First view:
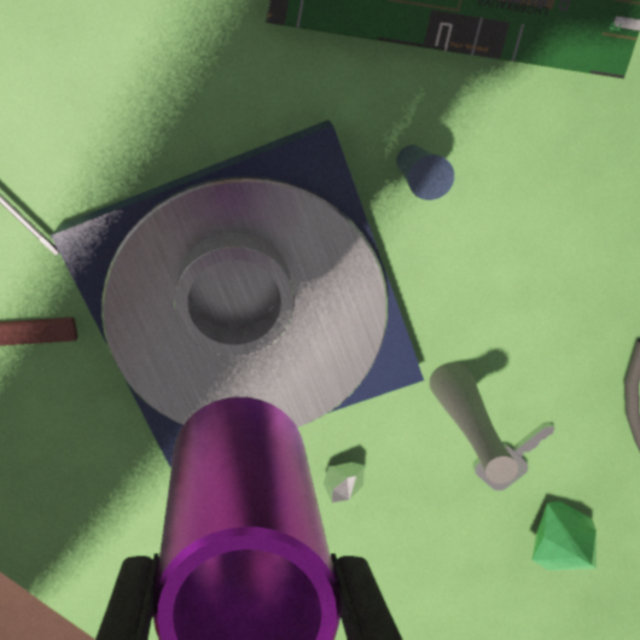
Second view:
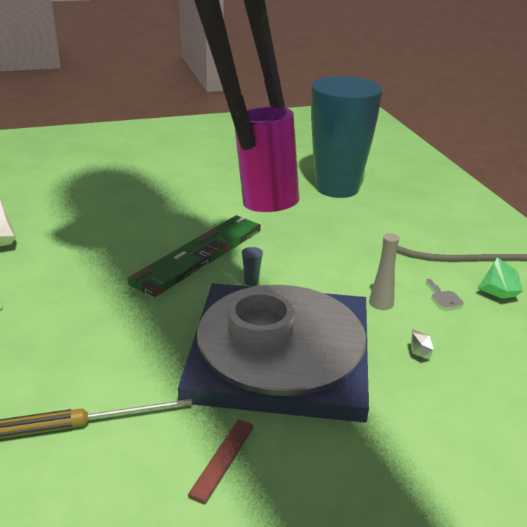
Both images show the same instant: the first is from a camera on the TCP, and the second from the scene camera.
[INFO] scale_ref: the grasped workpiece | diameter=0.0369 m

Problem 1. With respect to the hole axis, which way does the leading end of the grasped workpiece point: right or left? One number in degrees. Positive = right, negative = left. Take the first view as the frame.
-1

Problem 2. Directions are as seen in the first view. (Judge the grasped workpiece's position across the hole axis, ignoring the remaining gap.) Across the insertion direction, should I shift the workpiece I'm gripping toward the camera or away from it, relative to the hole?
I should shift it toward the camera.

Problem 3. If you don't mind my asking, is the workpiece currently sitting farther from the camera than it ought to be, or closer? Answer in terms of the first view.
farther

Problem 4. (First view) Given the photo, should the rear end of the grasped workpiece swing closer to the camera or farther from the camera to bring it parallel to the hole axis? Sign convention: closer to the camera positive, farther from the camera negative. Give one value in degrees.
-8

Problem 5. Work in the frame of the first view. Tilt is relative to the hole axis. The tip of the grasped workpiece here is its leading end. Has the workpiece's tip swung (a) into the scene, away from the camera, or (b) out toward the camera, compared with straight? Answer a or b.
a
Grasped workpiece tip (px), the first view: (239, 458)
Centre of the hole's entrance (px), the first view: (234, 303)
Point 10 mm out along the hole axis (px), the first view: (234, 314)
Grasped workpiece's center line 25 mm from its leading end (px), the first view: (242, 514)
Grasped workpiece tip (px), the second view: (271, 200)
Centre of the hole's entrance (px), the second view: (261, 309)
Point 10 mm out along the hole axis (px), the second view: (261, 298)
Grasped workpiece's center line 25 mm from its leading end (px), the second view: (267, 164)
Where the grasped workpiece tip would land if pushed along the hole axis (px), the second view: (267, 311)
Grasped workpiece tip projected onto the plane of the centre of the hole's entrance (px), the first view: (235, 313)
